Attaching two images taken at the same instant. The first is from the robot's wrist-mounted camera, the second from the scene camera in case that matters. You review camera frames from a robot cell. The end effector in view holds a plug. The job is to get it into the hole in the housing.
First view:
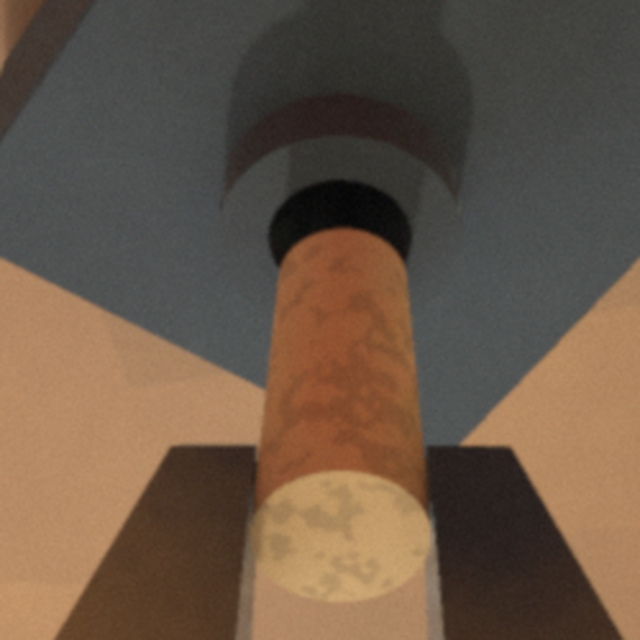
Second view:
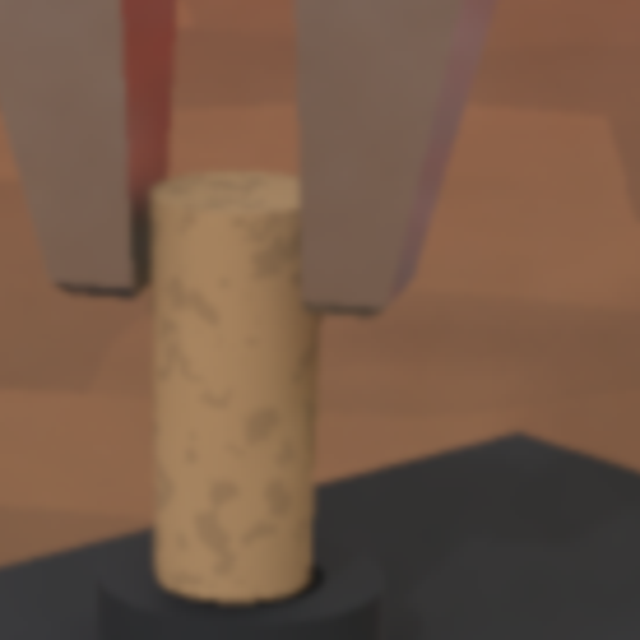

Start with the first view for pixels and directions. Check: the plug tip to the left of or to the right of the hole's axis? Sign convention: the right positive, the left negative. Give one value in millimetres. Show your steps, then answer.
Leading end at [342, 281], hole at [339, 239]
Gap along the axis ≈ 1.4 mm
Pushed straight in, it lands at [342, 272]
Its miss has a component of 2.7 px to the right
Scale that way ≈ 9.98 px/mm
Offset = 2.7 / 9.98 = 0.3 mm
Answer: 0.3
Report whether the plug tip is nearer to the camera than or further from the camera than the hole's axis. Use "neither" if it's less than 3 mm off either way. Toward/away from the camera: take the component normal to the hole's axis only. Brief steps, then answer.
The first view: leading end at [342, 281], hole at [339, 239]
The second view: leading end at [232, 576], hole at [241, 576]
Let g be the gap along the axis, d the offset away from the first view's camera, and s the offset to the right in the first view
s ≈ 0.3 mm
In the first view it looks 4.2 mm out along the axis: 0.6 g + 0.8 d = 4.2
In the second view it looks 0.0 mm out along the axis: 0.95 g - 0.32 d - 0.08 s = 0.0
Solving: g = 1.4 mm, d = 4.2 mm
Answer: further
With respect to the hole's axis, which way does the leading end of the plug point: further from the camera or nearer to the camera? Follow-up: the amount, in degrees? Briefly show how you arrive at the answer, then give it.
Leading end at [342, 281]
30 mm back along its center line: [340, 505]
If it were straight, that would be at [342, 510]
The difference has a component of 4.1 px nearer to the camera
At about 8.73 px/mm, that's 4.1 / 8.73 = 0.5 mm
Its tail end leans asin(0.5 / 30) = 1° that way, so its leading end points further from the camera
Answer: 1° further
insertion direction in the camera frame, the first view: [-0.02, -0.49, 0.87]
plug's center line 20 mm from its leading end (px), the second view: [236, 348]
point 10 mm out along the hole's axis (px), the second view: [243, 464]
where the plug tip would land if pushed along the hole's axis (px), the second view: [232, 591]
